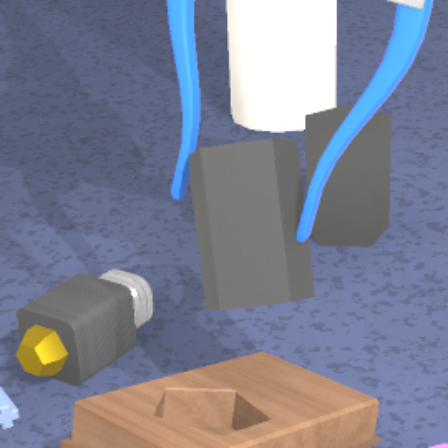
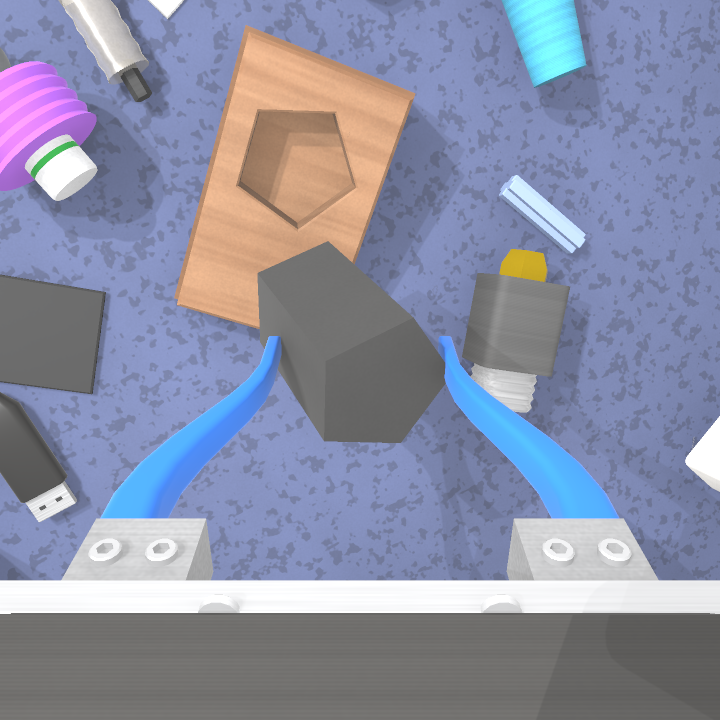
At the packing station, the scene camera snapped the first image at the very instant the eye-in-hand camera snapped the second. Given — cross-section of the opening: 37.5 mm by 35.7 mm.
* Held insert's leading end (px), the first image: [259, 304]
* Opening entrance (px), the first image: [209, 408]
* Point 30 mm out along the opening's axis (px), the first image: [220, 317]
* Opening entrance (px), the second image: [297, 167]
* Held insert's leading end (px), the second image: [308, 300]
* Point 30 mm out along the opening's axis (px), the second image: [300, 178]
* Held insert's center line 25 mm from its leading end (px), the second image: [341, 339]
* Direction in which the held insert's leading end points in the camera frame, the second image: [-0.42, -0.49, 0.76]
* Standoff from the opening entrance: 25 mm
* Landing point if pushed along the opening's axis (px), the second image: [305, 279]
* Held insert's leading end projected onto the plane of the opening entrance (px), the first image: [249, 374]
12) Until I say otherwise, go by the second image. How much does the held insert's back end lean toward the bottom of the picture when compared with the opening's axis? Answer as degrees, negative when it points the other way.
9
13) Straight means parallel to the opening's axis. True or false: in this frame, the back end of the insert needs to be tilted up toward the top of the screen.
True
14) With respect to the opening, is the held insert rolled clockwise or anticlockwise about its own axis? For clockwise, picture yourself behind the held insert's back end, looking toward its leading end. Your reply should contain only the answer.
Anticlockwise
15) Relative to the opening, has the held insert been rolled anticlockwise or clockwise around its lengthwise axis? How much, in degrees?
20° anticlockwise
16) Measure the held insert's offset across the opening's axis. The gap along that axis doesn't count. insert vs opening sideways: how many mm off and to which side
1 mm, right
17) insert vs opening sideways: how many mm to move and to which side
1 mm, left
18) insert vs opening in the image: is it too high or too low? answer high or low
low
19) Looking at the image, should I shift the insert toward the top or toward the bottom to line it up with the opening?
Shift it toward the top of the image.
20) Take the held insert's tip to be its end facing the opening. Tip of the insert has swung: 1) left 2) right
1
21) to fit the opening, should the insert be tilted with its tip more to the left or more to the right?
right
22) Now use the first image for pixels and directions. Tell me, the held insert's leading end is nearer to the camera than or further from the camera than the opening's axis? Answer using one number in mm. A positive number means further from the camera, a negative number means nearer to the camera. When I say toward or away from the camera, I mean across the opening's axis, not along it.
34
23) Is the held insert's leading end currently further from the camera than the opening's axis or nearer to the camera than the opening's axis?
Further
